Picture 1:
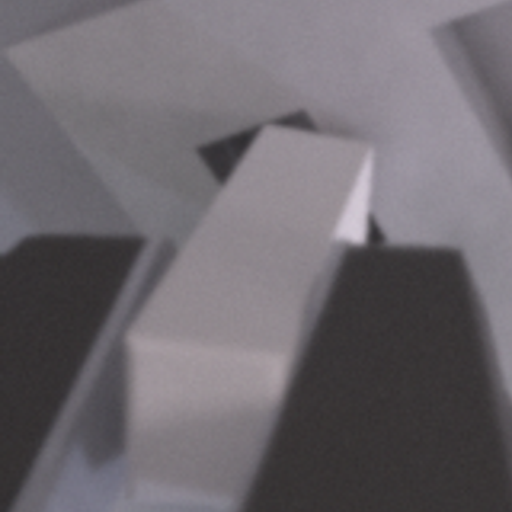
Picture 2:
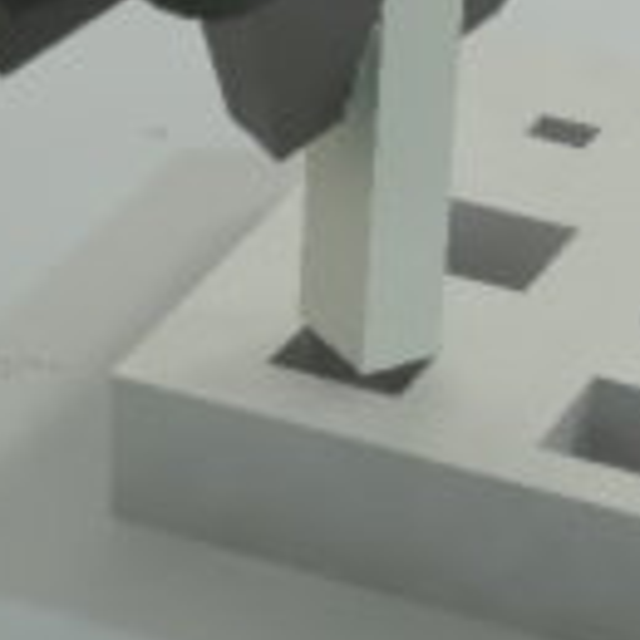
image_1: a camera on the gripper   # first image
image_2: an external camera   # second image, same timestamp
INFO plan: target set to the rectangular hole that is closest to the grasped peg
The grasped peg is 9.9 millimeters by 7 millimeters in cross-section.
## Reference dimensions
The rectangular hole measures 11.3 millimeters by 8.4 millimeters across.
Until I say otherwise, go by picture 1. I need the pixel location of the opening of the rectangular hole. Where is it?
(295,196)

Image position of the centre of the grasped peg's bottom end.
(317,194)

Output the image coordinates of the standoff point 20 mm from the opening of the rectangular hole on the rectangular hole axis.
(223,308)

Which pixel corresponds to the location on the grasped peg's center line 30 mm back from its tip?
(226,382)

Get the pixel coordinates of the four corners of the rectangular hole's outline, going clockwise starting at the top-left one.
(193,148), (304,108), (389,240), (286,279)

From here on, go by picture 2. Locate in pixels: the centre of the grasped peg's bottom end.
(368,340)

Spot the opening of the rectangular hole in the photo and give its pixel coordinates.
(355,355)

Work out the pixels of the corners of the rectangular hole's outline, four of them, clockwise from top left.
(313,314), (443,348), (398,398), (266,363)

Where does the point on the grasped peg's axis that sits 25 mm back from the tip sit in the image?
(384,53)

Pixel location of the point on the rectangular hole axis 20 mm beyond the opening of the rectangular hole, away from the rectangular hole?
(360,130)

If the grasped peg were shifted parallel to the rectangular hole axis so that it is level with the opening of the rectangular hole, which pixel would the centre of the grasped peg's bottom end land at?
(367,346)

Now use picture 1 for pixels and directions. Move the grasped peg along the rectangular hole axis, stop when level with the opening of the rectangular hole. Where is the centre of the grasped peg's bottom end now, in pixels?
(318,191)

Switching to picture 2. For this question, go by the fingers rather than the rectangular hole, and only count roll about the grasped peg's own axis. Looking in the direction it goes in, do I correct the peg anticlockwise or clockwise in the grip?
anticlockwise

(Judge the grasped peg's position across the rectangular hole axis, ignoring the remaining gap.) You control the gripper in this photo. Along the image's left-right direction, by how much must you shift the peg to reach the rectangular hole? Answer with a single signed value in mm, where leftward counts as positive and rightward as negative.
+1.0 mm

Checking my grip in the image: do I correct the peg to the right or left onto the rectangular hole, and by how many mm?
Left, 1.0 mm

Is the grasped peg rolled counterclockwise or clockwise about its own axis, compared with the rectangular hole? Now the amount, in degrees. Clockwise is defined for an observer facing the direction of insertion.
Clockwise, 34°

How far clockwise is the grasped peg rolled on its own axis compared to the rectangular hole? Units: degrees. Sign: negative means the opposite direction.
34

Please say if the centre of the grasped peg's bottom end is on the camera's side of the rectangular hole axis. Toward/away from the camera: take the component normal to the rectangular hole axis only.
No

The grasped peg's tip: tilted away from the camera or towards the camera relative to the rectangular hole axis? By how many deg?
Towards, 1°

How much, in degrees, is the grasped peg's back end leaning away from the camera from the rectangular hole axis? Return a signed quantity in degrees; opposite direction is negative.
1

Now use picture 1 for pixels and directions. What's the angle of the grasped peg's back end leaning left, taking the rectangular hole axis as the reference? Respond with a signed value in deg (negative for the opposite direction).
-2
